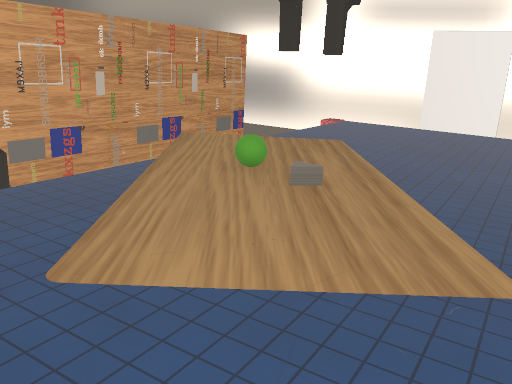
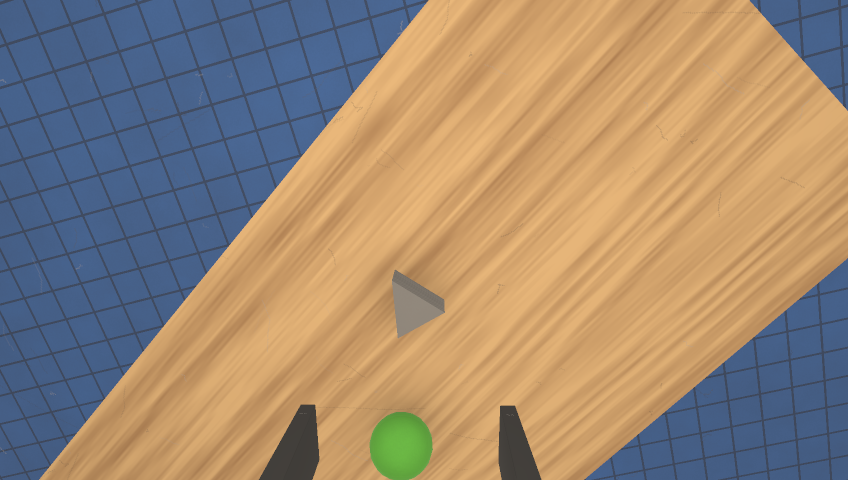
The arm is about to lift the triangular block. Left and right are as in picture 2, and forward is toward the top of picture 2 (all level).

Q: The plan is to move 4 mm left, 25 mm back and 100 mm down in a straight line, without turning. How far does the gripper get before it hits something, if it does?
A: All the way
